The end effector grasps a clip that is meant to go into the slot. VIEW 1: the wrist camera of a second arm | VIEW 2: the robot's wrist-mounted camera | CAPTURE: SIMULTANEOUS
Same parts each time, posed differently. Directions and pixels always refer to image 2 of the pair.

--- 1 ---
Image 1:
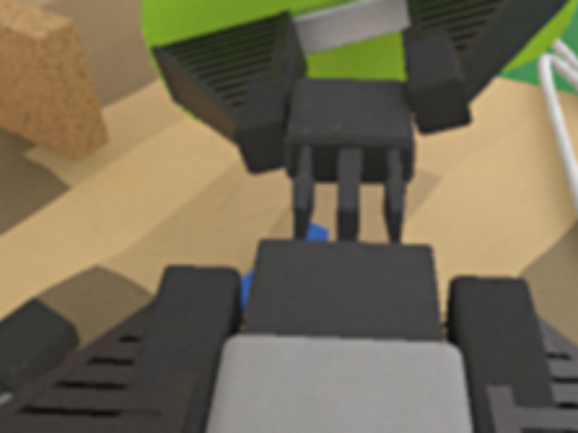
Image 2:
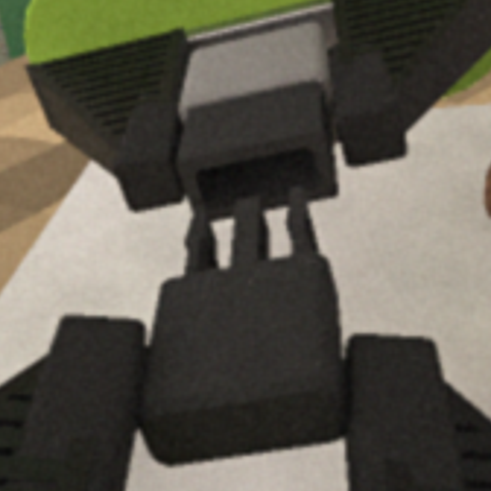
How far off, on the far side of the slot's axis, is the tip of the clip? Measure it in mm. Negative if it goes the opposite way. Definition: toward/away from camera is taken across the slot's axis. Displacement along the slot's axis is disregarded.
0
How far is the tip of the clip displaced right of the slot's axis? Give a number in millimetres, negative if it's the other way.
0
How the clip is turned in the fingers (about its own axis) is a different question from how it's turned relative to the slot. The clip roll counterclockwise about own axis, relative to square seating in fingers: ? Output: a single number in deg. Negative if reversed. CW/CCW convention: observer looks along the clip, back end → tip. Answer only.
+17
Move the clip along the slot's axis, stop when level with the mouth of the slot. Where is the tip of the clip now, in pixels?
[255, 177]

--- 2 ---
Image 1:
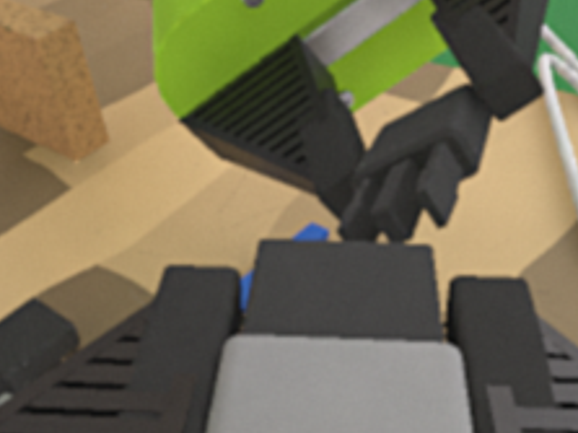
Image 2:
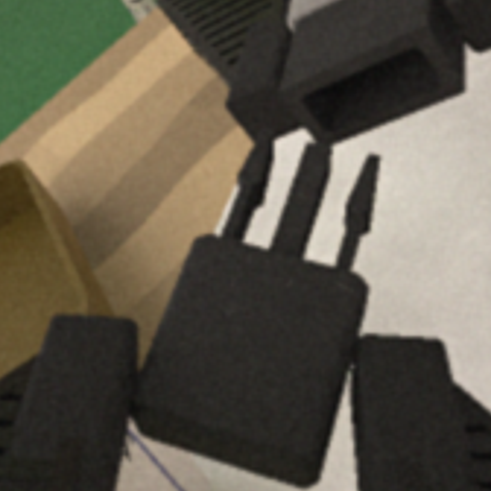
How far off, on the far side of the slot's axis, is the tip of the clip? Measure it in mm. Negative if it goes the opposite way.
+3
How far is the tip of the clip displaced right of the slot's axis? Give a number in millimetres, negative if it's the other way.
-5
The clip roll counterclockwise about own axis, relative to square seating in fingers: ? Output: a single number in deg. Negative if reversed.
+3
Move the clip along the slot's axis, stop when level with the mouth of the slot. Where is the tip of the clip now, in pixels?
[328, 106]

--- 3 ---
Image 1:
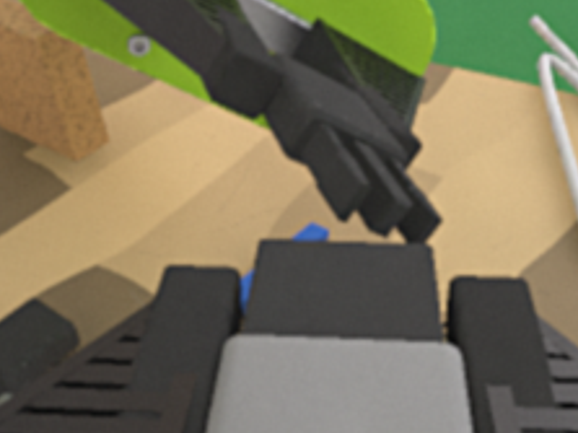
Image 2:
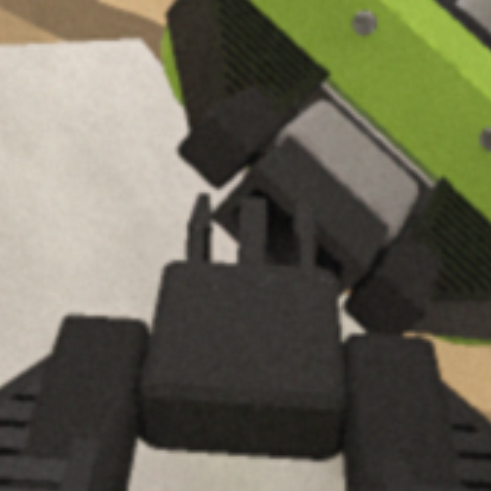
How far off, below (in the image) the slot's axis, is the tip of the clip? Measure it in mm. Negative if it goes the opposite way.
-7
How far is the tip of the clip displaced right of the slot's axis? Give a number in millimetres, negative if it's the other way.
-3
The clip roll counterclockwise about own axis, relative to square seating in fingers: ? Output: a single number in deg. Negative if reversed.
0
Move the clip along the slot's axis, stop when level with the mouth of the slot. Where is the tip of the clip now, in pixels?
[270, 197]
